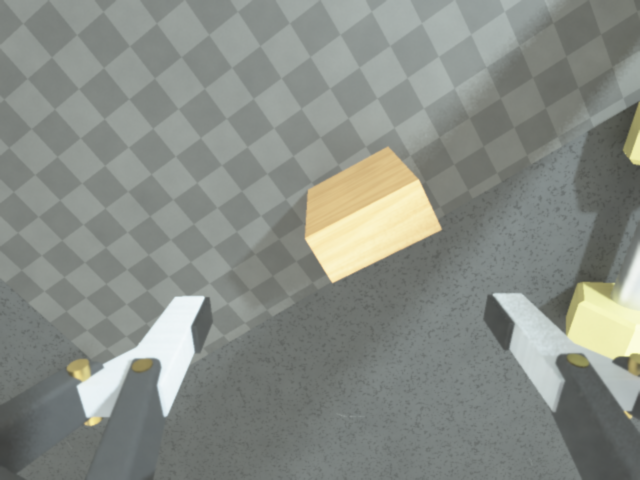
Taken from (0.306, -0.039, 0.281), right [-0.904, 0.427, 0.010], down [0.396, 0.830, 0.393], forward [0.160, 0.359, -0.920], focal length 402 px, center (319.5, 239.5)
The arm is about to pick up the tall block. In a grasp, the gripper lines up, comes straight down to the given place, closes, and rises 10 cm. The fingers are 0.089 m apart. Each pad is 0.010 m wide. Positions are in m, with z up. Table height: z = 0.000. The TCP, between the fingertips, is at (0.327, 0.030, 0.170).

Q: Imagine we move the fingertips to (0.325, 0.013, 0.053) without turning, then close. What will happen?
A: A finger hits the tall block on the way in.

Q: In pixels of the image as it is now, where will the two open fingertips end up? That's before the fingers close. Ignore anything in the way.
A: (246, 172) and (401, 171)
